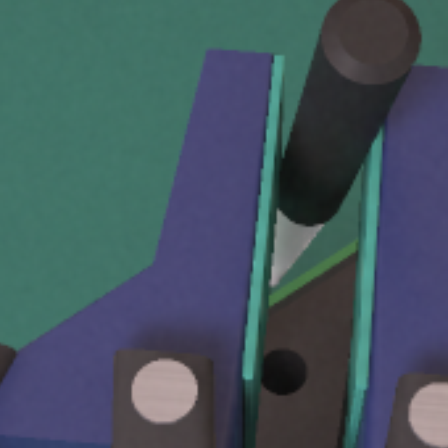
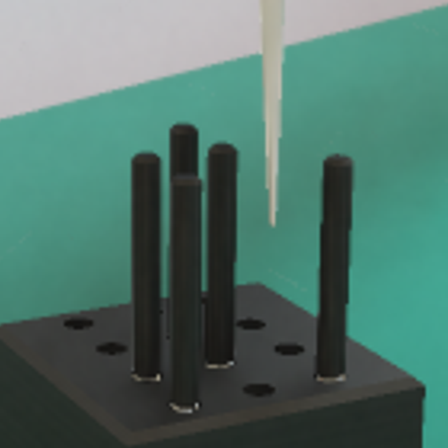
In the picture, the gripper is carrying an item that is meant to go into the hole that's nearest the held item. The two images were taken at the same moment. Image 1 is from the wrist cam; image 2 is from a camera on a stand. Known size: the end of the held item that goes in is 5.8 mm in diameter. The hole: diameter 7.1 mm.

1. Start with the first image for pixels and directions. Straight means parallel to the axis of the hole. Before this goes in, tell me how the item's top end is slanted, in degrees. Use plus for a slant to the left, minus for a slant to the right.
-4°

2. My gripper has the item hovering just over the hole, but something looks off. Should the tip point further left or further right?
Further right.

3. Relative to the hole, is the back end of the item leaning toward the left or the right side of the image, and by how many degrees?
Toward the right side, 4 degrees

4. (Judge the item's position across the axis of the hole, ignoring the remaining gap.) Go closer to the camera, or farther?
Farther.

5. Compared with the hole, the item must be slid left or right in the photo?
Right

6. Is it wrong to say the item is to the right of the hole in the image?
Yes

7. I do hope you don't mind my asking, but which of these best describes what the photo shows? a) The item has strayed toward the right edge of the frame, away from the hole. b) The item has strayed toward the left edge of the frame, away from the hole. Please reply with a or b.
b

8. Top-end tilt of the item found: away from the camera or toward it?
The top end is tilted 15° toward the camera.

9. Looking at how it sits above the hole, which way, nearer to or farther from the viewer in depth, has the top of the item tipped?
Toward the viewer
